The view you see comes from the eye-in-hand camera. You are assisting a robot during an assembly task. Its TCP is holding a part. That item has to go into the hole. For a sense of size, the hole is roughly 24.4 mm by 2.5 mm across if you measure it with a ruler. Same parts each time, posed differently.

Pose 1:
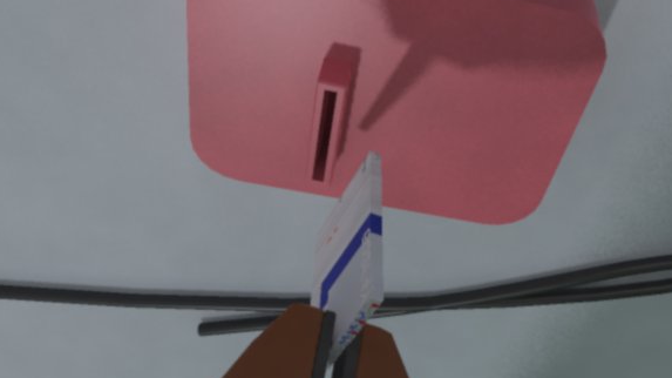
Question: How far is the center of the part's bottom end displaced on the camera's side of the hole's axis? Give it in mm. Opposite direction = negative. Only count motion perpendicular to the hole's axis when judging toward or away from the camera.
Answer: -2.0
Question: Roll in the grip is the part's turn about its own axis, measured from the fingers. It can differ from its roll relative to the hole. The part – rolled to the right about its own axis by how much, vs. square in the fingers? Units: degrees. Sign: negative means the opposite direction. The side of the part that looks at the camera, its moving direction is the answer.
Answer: 2
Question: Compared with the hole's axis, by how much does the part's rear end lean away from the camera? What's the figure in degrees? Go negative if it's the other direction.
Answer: -3
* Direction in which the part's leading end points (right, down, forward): [-0.11, -0.63, 0.77]

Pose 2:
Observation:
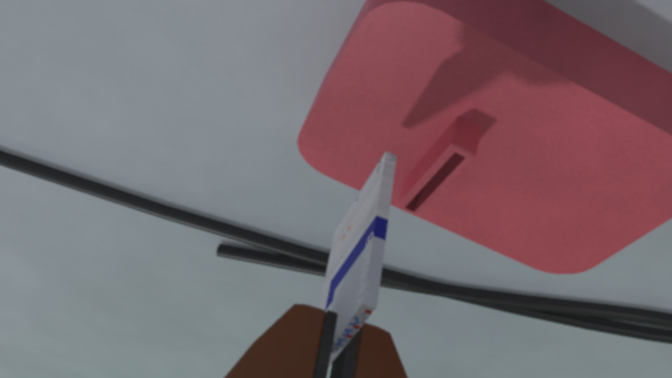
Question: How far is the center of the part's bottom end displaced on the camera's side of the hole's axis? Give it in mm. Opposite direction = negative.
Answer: 6.9
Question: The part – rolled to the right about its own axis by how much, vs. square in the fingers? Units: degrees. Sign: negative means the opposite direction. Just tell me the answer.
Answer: 0
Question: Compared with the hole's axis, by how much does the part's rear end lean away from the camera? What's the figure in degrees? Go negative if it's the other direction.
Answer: -10
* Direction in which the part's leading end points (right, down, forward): [0.01, -0.65, 0.76]

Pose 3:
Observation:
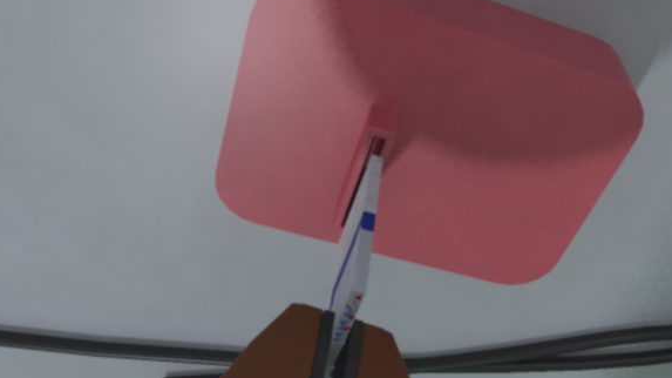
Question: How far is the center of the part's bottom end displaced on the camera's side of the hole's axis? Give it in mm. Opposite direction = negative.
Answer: 0.0
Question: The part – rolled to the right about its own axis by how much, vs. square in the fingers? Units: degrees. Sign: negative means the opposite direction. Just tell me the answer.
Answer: -8
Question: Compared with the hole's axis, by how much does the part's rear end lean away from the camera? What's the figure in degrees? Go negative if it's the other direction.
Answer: 0
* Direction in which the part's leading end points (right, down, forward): [-0.02, -0.57, 0.82]

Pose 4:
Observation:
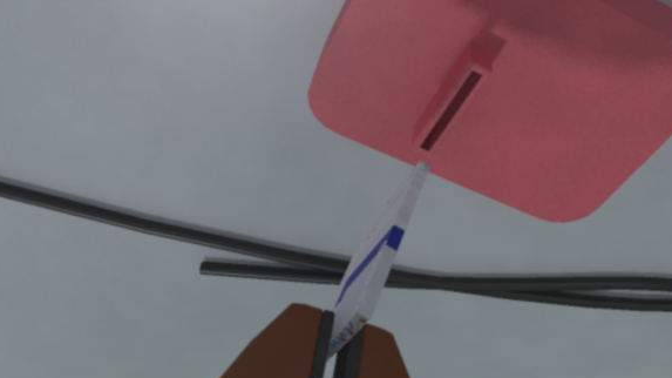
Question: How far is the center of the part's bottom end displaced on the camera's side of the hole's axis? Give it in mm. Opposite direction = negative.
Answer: -1.7
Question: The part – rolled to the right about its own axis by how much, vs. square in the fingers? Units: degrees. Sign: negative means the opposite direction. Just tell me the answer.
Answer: 1
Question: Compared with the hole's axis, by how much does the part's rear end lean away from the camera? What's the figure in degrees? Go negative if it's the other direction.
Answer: 2
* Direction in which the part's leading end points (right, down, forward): [0.22, -0.63, 0.75]

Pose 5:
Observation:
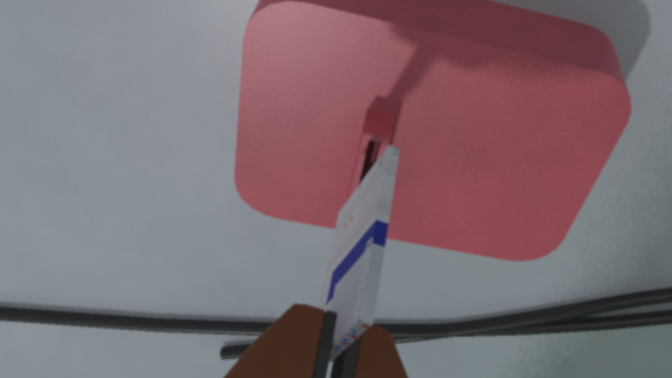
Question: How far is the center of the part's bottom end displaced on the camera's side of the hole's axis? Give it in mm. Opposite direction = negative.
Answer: 13.5
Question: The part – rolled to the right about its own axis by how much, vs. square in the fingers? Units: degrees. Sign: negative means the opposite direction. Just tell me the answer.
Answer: 0
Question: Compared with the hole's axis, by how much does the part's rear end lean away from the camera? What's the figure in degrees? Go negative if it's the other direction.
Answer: 9
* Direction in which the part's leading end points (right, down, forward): [0.05, -0.75, 0.66]
